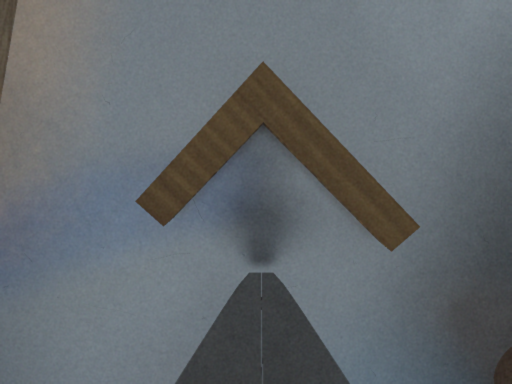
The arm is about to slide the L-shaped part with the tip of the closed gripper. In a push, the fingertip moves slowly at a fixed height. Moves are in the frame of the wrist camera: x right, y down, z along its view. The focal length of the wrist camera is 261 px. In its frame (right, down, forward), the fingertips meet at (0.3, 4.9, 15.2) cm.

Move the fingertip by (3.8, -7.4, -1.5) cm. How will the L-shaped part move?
It slides, and turns counterclockwise by about 20° (seen from above).
